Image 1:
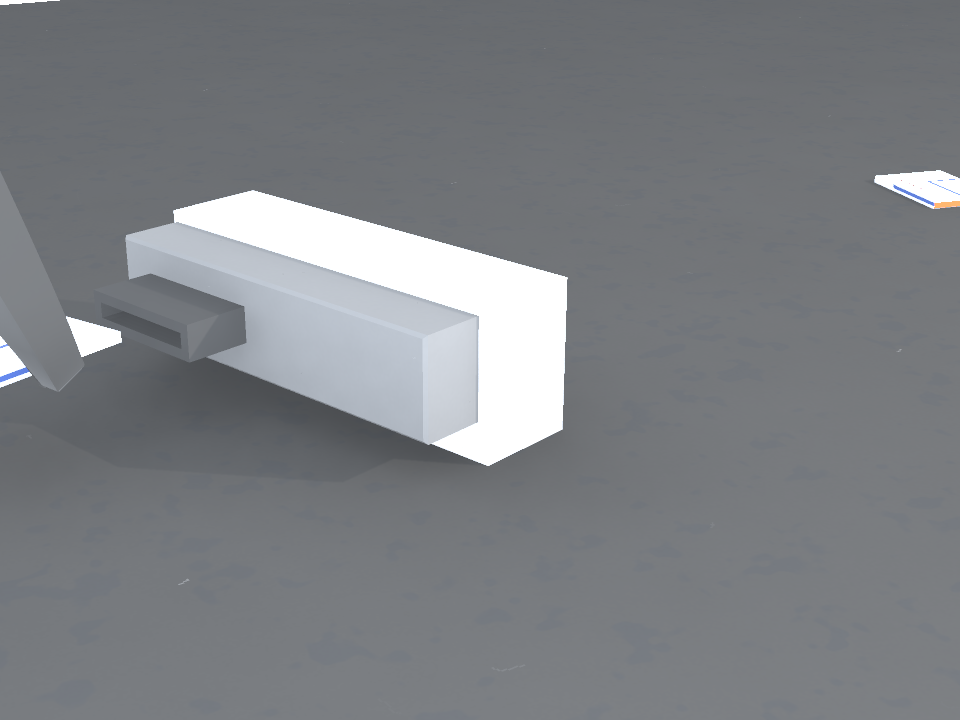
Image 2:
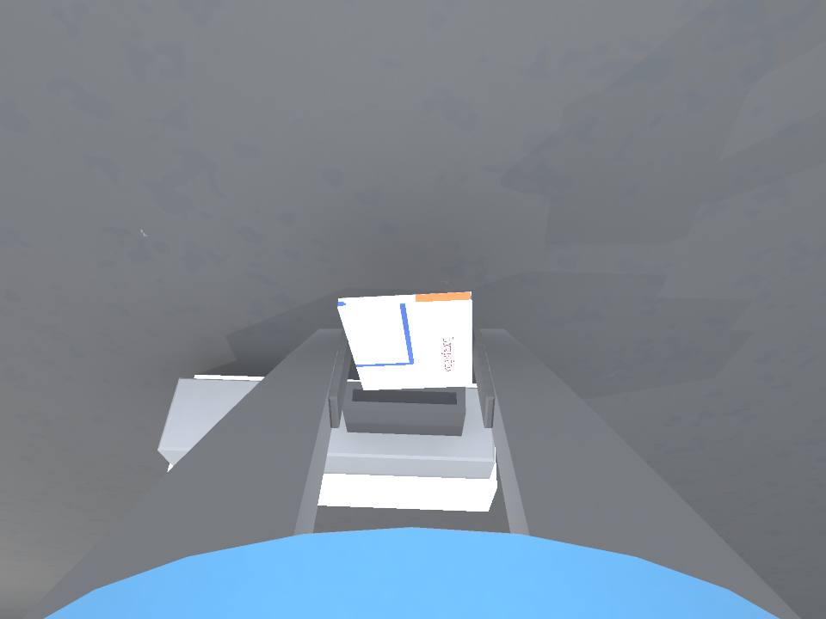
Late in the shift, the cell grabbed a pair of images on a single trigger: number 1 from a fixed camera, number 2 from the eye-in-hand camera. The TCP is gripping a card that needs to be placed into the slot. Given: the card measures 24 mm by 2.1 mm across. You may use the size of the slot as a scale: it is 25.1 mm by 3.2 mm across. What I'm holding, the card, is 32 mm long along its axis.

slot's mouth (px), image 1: [140, 325]
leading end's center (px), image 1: [79, 324]
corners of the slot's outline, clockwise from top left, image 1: [100, 302], [180, 333], [181, 349], [102, 317]
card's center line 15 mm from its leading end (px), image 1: [12, 348]
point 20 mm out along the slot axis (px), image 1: [49, 353]
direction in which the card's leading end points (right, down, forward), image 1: [0.59, -0.30, 0.75]
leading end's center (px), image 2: [417, 384]
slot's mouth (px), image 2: [404, 396]
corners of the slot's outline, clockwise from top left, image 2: [353, 389], [456, 392], [456, 404], [351, 401]
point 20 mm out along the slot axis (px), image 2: [403, 354]
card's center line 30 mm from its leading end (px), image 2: [405, 305]
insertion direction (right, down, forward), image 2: [0.00, 0.58, 0.82]
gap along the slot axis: 11.3 mm
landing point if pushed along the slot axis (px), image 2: [417, 406]
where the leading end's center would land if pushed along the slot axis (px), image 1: [129, 309]
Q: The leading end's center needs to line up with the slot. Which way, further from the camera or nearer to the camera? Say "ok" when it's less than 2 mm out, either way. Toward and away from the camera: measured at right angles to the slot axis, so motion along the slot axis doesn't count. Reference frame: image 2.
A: further
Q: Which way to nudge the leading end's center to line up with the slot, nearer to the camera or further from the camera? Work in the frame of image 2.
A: further
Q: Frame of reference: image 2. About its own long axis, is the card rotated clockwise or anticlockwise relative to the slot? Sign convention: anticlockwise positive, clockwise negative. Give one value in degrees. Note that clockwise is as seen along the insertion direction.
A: 2
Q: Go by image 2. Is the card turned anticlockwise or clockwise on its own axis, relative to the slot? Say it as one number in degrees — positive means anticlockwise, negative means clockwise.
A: 2
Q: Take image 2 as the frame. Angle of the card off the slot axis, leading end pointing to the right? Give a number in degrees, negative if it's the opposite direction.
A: 5
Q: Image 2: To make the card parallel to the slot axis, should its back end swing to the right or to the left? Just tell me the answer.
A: right
